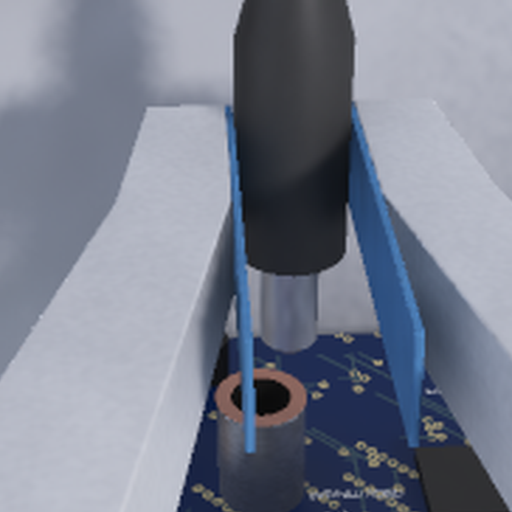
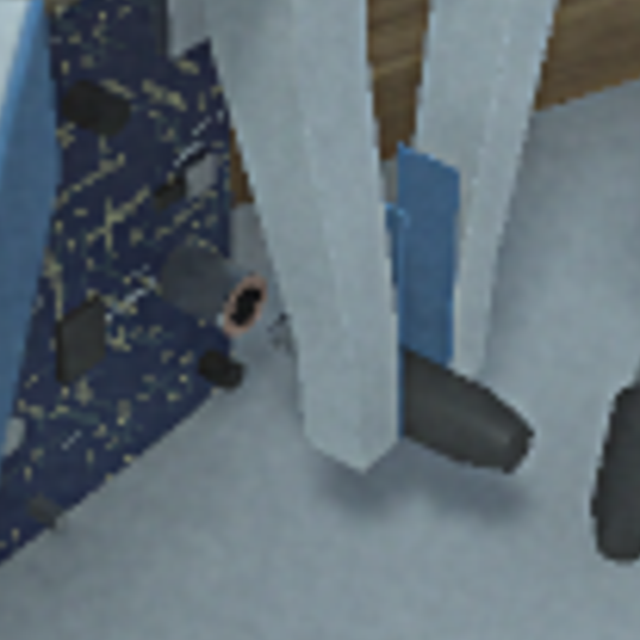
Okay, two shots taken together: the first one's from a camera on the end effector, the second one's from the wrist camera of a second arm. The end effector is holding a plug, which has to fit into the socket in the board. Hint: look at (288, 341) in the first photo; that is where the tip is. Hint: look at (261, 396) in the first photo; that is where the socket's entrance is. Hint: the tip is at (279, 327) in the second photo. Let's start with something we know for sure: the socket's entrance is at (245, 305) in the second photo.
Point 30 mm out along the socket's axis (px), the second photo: (421, 395)
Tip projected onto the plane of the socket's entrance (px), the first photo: (288, 408)
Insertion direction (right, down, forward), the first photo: [0.03, 0.90, 0.44]

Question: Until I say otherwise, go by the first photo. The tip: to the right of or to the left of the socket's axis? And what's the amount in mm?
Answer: Right, 2.8 mm

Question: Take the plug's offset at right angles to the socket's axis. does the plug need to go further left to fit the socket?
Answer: yes
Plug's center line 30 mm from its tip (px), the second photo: (458, 418)
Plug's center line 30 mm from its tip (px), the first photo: (293, 59)

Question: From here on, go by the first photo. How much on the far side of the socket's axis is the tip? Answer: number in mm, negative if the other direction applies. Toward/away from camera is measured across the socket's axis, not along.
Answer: -1.8

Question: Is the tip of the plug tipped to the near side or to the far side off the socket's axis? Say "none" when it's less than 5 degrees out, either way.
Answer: none

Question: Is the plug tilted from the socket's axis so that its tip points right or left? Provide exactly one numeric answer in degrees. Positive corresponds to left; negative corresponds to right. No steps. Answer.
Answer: +1
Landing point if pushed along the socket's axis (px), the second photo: (232, 303)
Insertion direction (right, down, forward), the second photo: [-0.79, -0.34, 0.51]
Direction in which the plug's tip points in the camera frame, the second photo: [-0.78, -0.33, 0.53]
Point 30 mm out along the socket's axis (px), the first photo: (257, 132)

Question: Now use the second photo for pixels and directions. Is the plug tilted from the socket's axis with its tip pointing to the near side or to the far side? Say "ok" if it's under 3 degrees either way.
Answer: ok
